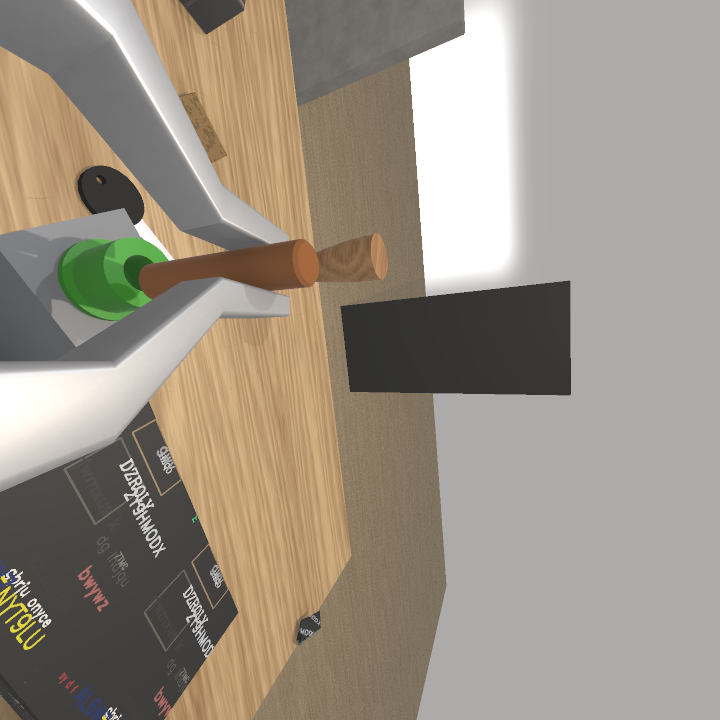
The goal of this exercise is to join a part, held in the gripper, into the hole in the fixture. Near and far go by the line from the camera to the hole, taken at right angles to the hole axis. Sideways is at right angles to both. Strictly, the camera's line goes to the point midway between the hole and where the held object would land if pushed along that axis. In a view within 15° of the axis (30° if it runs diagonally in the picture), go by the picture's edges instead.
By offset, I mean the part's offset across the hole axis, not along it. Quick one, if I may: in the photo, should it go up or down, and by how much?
Up, 2.7 mm

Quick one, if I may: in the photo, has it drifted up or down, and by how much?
Down, 2.7 mm

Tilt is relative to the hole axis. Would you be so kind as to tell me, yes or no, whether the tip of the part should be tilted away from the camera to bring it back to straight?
Yes

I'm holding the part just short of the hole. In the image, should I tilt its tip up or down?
Down

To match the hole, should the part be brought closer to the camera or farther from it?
Farther

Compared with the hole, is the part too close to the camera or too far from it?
Too close

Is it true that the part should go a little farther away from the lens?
Yes
